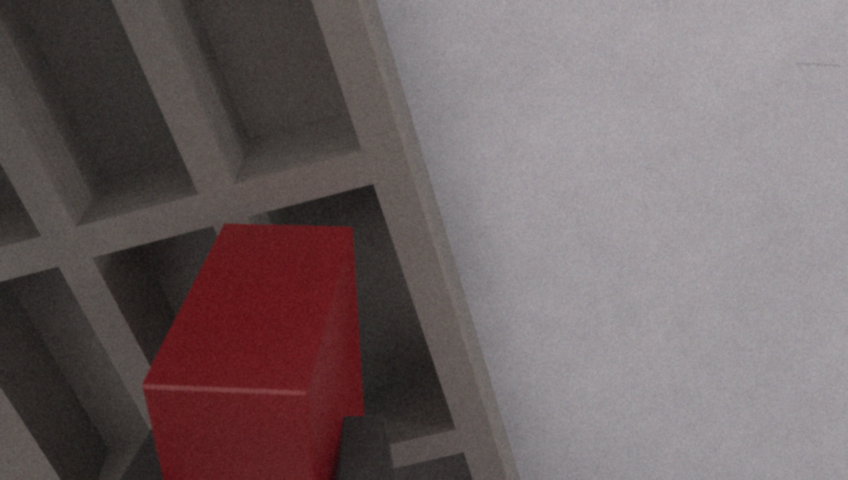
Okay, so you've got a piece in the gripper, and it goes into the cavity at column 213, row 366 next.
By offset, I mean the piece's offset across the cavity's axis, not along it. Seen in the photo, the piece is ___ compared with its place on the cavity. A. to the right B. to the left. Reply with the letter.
A

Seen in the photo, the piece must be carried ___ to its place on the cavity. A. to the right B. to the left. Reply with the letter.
B

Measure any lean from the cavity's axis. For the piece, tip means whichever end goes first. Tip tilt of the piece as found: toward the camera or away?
As found, the tip is tilted 3° toward the camera.

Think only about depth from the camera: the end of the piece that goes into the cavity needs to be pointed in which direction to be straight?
Away from the camera

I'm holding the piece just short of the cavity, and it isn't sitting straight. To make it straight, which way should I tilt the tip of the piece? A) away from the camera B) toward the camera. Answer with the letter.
A

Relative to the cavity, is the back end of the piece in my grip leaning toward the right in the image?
No

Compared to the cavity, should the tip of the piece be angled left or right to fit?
Left.

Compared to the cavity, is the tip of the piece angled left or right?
Right.

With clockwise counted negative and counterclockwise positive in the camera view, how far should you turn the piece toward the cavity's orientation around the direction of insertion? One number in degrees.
+15°

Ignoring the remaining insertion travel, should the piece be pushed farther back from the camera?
Yes.

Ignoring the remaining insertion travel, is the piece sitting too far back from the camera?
No.
